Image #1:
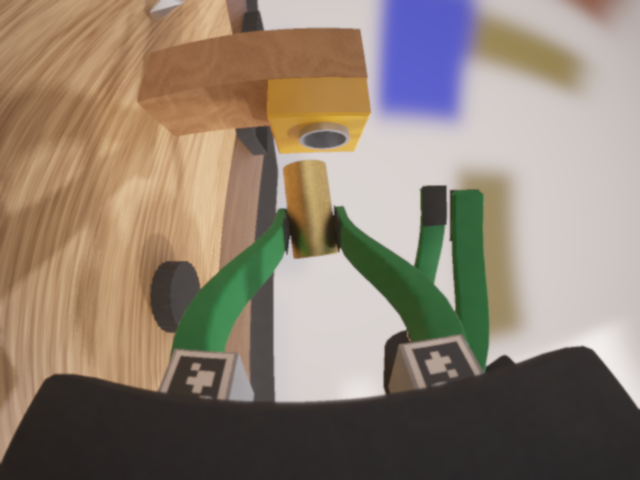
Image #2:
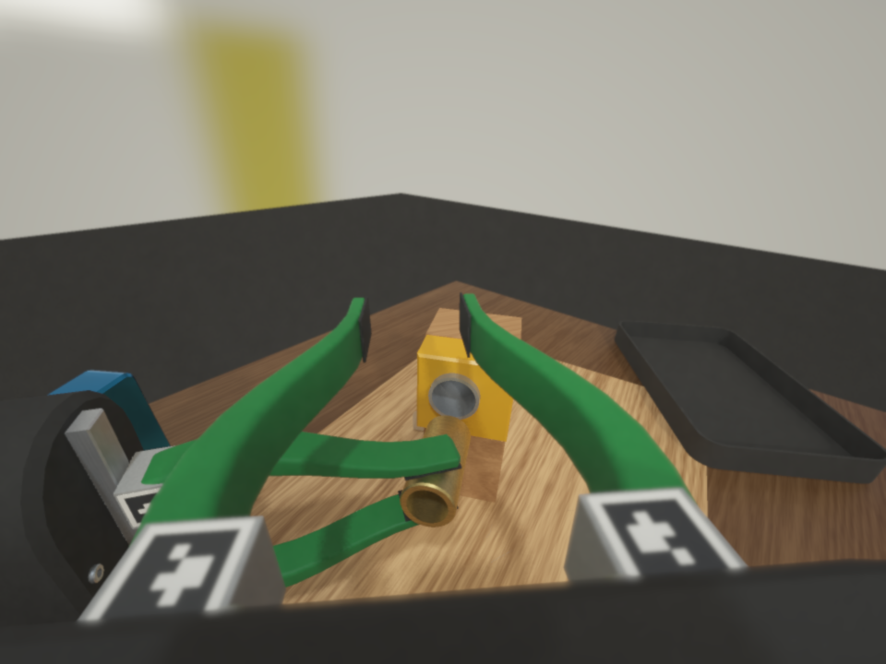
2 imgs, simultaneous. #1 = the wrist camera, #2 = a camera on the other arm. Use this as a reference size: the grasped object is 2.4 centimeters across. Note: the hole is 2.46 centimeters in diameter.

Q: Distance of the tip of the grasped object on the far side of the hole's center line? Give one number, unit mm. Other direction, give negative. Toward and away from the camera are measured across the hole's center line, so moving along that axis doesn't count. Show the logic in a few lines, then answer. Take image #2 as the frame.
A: Image #2: tip at [448, 434], hole at [453, 399]
Image #1: tip at [304, 167], hole at [324, 140]
Let g be the gap along the axis, d the offset away from image #2's camera, and s the offset to the right in image #2
s ≈ 2.4 mm
In image #2 it looks 18.5 mm out along the axis: 0.62 g + 0.79 d - 0.01 s = 18.5
In image #1 it looks 14.1 mm out along the axis: 0.92 g - 0.09 d + 0.39 s = 14.1
Solving: g = 15.4 mm, d = 11.3 mm
Answer: 11.3
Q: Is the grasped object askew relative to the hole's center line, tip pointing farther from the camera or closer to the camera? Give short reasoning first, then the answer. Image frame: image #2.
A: If it were straight, the grasped object would be seen about 43° from end-on
It's seen about 38° from end-on
Its rear end leans 43 - 38 = 5° closer to the camera, so its tip points farther from the camera
Answer: farther
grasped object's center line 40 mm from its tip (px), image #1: [313, 239]
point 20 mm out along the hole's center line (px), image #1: [326, 173]
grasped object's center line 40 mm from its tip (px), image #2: [431, 490]
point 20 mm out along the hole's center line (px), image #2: [446, 422]
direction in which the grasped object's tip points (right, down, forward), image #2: [0.21, -0.38, 0.90]
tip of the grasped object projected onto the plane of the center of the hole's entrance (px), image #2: [453, 415]
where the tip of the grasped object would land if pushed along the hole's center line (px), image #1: [303, 141]
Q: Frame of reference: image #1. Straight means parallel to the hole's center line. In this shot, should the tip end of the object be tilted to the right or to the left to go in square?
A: It should be tilted to the right.
